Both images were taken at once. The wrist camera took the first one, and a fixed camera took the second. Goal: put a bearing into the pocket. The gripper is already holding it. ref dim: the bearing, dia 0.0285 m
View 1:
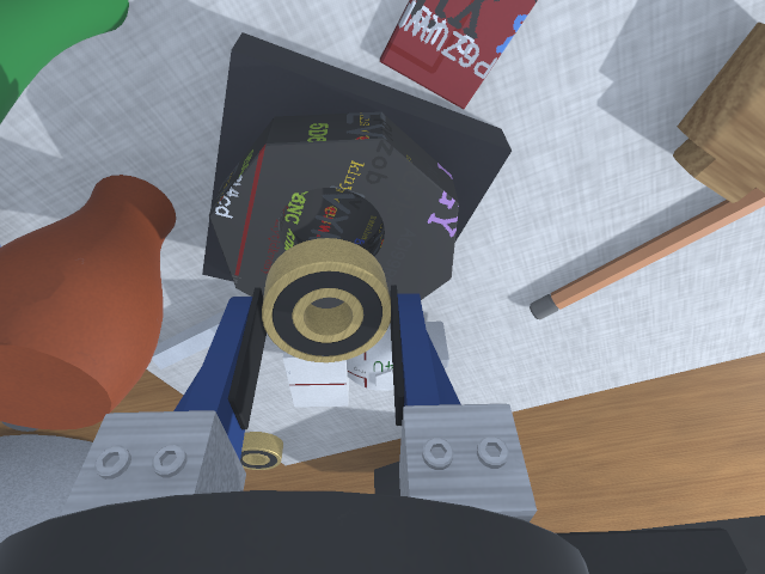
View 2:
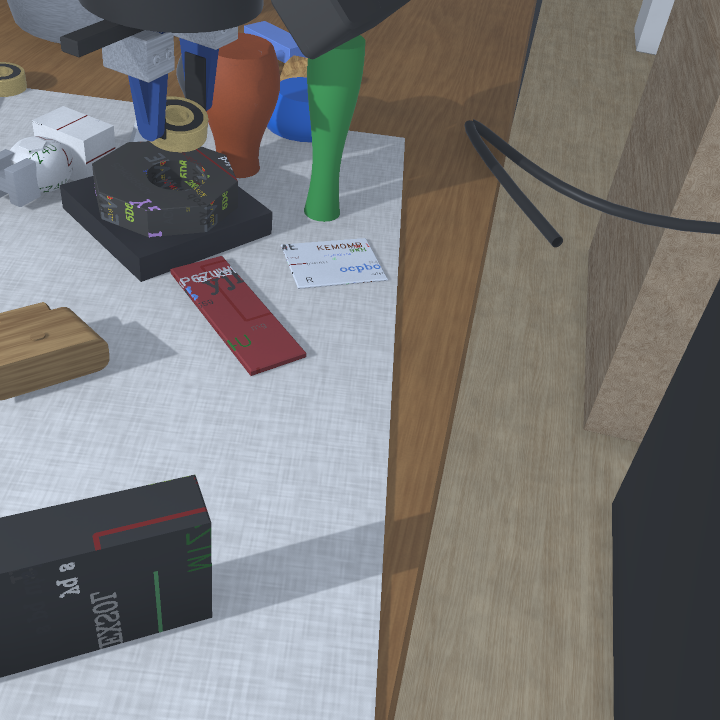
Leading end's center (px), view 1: [327, 290]
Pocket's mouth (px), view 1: [331, 233]
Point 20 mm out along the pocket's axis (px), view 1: [327, 284]
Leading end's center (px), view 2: [176, 132]
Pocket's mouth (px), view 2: [177, 174]
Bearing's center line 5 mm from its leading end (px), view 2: [176, 123]
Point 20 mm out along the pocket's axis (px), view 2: [175, 136]
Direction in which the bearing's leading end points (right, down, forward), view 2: [-0.20, 0.62, 0.76]
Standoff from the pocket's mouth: 22 mm
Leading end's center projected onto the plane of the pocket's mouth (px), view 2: [177, 175]
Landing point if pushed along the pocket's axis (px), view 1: [331, 233]
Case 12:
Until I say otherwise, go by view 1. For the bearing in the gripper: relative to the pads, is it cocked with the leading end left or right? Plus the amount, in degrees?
6° left
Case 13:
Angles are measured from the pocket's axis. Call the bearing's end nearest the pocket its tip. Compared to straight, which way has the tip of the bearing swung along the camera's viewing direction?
Away from the camera
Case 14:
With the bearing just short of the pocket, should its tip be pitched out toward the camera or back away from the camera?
Out toward the camera
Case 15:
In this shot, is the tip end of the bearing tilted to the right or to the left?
It's tilted to the left.
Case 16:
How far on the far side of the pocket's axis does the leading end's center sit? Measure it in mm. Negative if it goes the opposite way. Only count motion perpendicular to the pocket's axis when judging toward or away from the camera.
0
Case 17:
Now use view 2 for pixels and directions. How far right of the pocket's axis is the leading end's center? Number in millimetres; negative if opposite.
0
